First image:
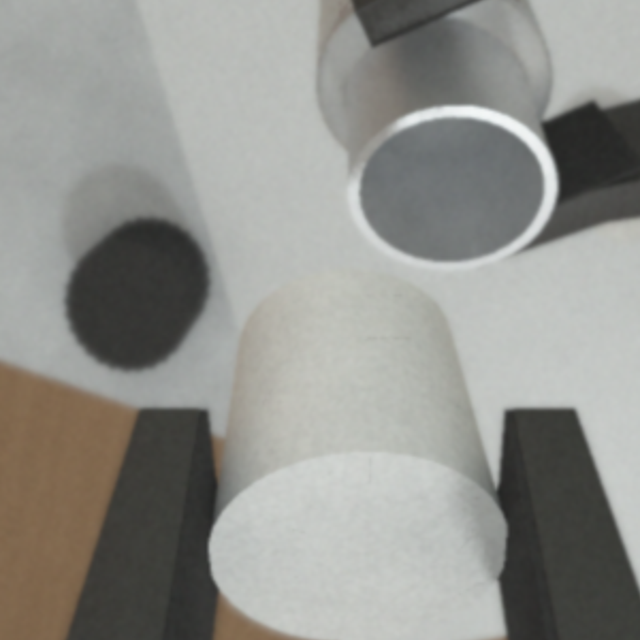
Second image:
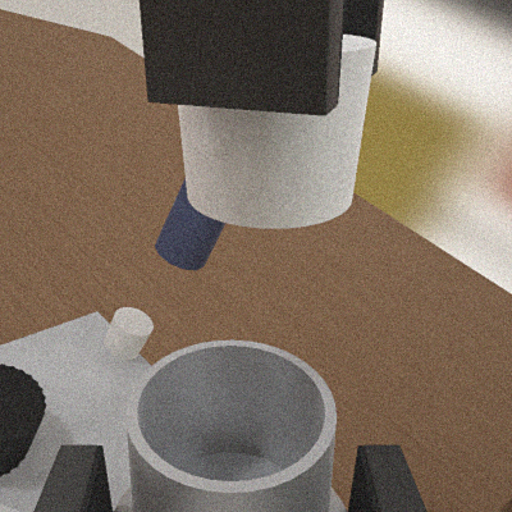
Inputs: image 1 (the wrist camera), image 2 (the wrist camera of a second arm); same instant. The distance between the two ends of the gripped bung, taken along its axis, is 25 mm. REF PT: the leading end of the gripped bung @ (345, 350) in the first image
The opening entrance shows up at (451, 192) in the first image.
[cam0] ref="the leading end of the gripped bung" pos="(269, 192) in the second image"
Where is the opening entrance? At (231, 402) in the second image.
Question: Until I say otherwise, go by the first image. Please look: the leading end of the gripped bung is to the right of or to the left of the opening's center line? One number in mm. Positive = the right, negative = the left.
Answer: -16.8
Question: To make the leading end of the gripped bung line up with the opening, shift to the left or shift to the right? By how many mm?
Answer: 16.8 mm right
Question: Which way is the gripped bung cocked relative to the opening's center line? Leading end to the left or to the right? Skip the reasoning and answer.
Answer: Left
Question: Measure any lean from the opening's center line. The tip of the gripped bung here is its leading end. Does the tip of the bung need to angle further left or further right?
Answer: Further right
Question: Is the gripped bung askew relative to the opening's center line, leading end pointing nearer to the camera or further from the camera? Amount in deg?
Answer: 0°
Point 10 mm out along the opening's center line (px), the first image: (459, 238)
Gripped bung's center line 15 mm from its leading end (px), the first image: (353, 461)
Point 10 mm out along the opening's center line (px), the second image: (231, 348)
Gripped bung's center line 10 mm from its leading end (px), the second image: (270, 135)
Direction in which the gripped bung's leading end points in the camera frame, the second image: [0.01, 0.93, 0.36]
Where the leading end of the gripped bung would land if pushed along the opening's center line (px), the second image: (264, 342)
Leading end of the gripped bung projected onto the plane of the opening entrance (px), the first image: (344, 193)
